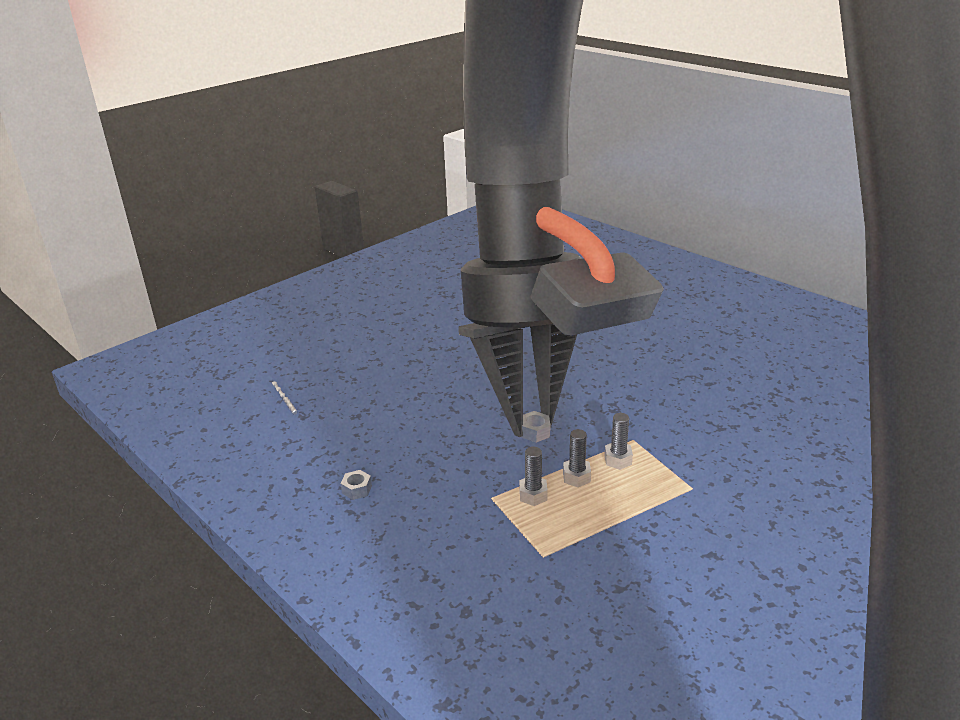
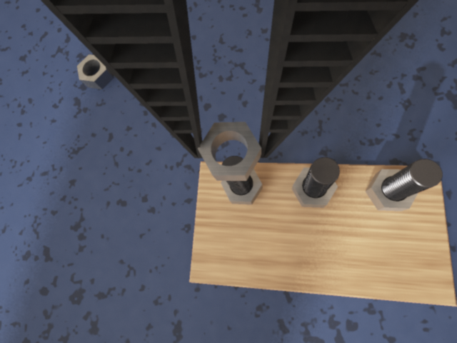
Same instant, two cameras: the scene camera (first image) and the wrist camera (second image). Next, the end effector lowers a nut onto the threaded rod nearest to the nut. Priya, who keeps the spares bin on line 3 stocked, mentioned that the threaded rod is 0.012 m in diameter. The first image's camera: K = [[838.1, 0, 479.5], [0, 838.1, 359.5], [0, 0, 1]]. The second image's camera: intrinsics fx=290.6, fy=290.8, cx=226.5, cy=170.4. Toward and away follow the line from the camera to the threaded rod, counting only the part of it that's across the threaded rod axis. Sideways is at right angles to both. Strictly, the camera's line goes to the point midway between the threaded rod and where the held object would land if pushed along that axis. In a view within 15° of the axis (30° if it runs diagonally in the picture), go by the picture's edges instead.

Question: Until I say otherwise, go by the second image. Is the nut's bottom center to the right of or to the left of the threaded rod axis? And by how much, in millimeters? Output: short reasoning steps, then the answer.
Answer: Bottom at [232, 155], threaded rod at [233, 168]
Gap along the axis ≈ 15.3 mm
Pushed straight on, it lands at [236, 166]
Its miss has a component of 3.4 px right
Scale that way ≈ 2.32 px/mm
Offset = 3.4 / 2.32 = 1.5 mm
Answer: Right, 1.5 mm
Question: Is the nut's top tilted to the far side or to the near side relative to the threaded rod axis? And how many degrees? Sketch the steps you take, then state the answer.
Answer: If it were straight, the nut would be seen about 20° from end-on
It's seen about 16° from end-on
Its top leans 20 - 16 = 4° to the near side, so its bottom points to the far side
Answer: Near side, 4°
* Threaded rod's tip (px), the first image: [533, 451]
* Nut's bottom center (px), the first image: [534, 432]
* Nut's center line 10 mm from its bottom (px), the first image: [535, 420]
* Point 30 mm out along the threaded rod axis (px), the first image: [533, 416]
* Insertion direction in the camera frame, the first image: [0.03, 0.85, 0.53]
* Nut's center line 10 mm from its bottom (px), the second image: [229, 148]
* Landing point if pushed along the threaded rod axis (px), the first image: [534, 450]
